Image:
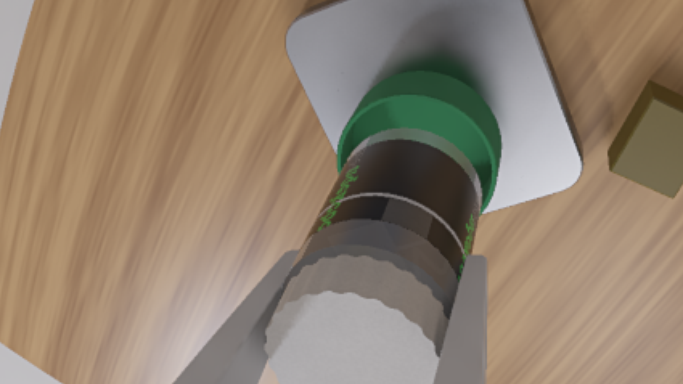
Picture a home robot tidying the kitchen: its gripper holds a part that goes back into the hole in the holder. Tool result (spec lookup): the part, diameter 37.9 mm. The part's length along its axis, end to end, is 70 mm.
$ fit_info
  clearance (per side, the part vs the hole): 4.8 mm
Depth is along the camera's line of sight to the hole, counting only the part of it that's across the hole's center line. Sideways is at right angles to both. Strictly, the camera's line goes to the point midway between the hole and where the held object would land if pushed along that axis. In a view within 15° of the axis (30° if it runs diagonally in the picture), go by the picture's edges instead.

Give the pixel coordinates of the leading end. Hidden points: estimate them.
(412, 188)
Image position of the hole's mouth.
(415, 169)
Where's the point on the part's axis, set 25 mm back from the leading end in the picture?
(394, 239)
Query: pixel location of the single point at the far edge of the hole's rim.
(393, 229)
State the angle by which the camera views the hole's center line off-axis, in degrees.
30
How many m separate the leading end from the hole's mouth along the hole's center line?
0.029 m
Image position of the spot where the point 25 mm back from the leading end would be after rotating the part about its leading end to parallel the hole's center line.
(394, 239)
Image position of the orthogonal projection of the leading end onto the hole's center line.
(397, 218)
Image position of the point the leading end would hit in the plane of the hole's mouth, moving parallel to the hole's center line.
(429, 141)
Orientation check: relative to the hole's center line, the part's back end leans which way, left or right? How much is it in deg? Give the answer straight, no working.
0 deg
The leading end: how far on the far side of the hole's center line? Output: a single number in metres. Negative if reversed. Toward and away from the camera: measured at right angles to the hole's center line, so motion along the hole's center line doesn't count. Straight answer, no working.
-0.011
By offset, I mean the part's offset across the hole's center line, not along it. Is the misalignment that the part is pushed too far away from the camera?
No
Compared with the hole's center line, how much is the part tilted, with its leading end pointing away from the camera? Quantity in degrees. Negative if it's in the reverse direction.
0
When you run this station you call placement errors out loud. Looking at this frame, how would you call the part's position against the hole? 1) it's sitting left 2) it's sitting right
2
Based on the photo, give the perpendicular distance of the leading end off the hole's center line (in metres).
0.011
